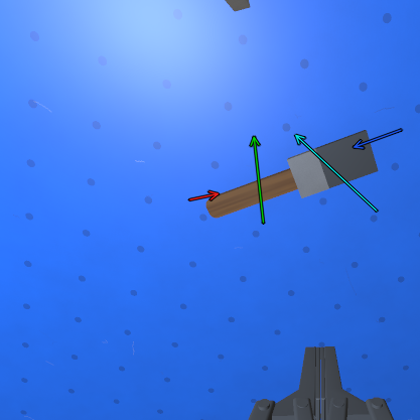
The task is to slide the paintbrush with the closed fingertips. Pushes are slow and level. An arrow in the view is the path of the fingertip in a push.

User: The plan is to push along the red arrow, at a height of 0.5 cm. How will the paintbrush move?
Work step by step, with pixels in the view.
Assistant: The push goes from (189, 199) to (217, 193).
In the view, it goes mostly right.
The center of mass is at (298, 176).
The push's line passes through the center of mass.
Pushing right, through the center of mass, slides it with almost no turn.
Answer: It slides along with almost no turn.
